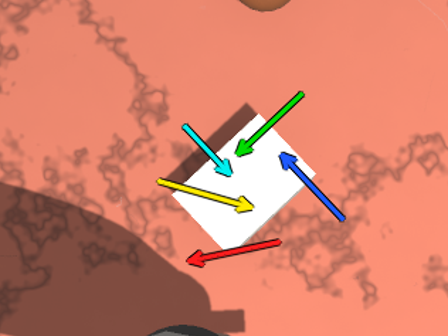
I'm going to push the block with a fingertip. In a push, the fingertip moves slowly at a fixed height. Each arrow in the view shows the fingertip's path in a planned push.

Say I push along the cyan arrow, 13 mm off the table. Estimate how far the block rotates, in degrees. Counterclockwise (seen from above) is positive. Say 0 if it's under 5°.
0
